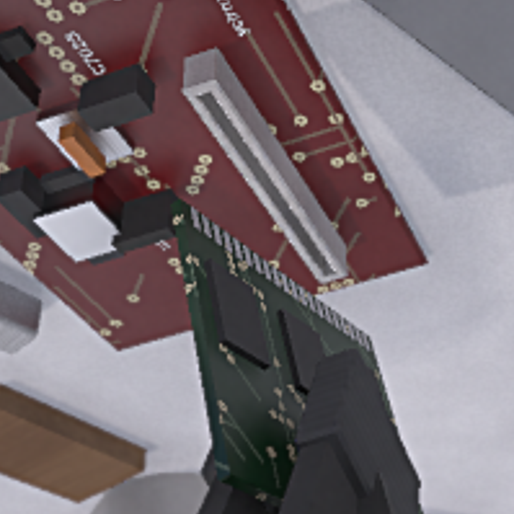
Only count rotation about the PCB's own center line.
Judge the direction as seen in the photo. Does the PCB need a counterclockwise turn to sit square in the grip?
no
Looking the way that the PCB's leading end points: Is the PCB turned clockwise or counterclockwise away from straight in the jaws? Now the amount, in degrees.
12.0 degrees counterclockwise
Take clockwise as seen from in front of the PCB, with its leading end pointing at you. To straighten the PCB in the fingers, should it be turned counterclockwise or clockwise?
counterclockwise
